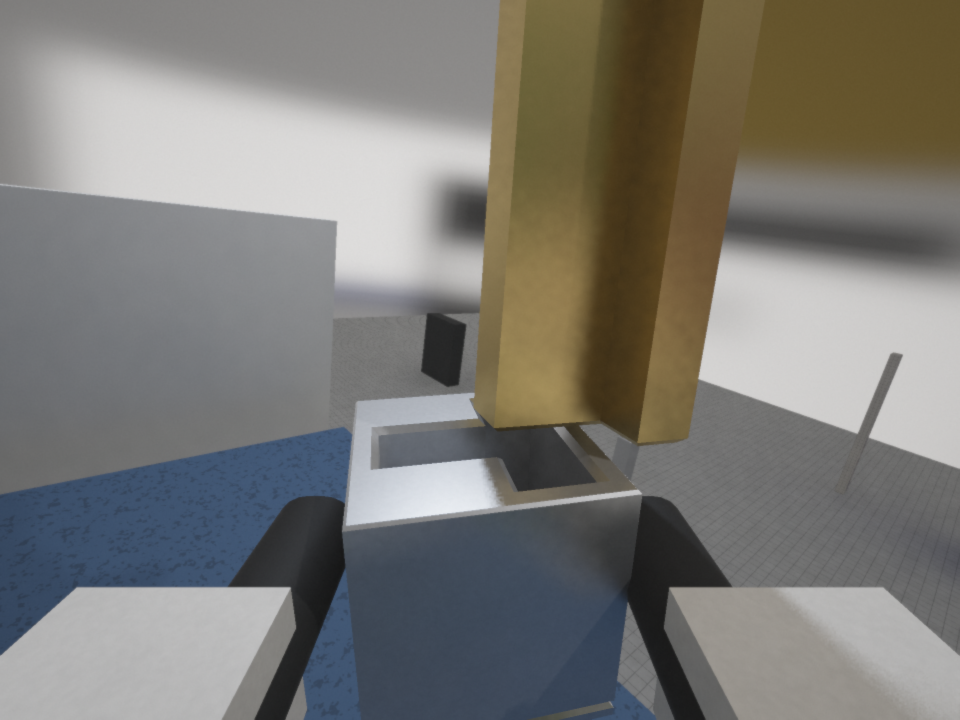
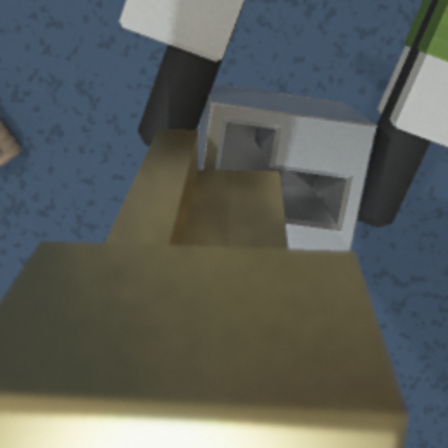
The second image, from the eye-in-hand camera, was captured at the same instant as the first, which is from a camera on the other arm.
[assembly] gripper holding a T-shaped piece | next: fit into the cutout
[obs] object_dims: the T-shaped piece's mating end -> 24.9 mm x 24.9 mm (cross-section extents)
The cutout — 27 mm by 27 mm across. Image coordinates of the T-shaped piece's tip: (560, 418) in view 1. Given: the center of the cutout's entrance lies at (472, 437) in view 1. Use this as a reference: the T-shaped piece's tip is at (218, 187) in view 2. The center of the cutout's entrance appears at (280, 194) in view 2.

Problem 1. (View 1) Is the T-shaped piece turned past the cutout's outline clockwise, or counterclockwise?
counterclockwise
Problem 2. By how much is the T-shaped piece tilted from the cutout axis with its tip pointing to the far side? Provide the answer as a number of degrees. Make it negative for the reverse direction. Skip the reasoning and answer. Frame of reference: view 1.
-6
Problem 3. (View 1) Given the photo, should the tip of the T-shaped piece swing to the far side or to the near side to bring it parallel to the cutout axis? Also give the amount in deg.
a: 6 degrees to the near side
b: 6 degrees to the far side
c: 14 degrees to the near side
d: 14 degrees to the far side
b
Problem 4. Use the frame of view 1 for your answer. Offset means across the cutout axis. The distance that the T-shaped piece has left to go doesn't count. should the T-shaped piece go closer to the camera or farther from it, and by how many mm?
closer to the camera, 3.9 mm
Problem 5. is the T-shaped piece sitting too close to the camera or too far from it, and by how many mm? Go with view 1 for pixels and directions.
too far from the camera, 3.9 mm
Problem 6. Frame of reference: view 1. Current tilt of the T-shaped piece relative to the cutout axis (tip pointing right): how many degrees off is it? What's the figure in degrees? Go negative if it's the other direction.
-3
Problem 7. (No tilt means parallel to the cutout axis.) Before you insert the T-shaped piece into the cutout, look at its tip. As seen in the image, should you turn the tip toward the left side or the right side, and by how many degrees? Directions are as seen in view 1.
The right side, 3 degrees
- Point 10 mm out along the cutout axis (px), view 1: (472, 373)
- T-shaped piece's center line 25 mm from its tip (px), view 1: (578, 247)
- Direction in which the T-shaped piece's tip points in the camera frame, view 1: [-0.06, 0.97, 0.22]
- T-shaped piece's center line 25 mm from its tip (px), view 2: (212, 229)
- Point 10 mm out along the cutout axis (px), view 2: (286, 206)
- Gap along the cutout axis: 1.9 mm
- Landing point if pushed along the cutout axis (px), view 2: (217, 185)
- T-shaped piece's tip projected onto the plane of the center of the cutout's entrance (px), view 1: (559, 429)
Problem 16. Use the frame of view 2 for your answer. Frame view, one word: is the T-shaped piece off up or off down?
up
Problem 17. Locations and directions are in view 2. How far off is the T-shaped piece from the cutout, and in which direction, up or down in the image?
1.9 mm up
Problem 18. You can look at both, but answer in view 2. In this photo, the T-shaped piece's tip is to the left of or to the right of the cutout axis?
Left
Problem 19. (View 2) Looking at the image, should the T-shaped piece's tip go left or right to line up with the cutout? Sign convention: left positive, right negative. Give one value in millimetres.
-13.3
